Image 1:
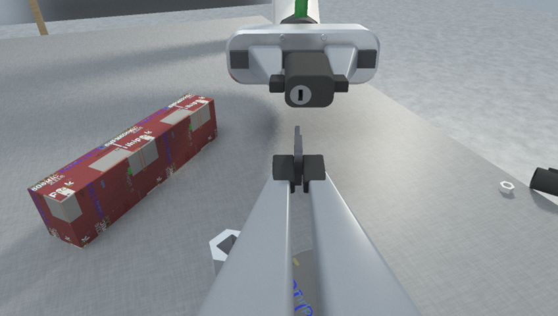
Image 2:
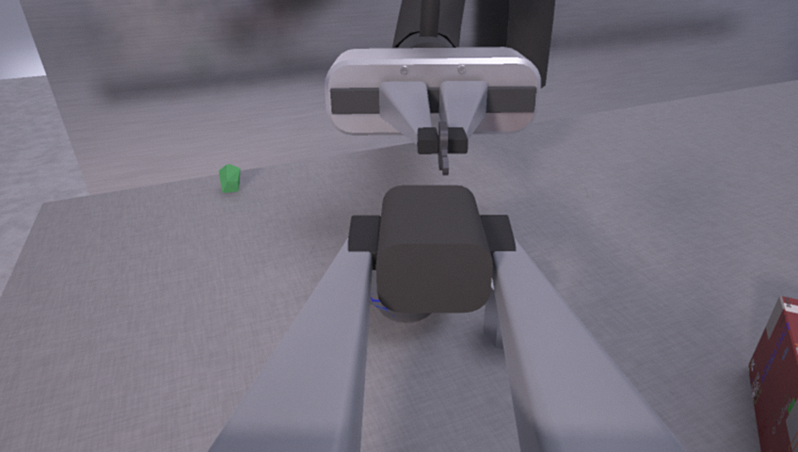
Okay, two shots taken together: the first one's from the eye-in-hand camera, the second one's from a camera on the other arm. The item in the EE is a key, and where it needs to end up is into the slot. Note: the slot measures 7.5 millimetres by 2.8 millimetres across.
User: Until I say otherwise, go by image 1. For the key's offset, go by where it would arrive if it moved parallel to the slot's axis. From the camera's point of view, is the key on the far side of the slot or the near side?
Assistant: The near side
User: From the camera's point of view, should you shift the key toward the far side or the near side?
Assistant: The far side
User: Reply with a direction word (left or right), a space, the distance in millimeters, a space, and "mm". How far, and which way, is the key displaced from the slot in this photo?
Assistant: left 3 mm
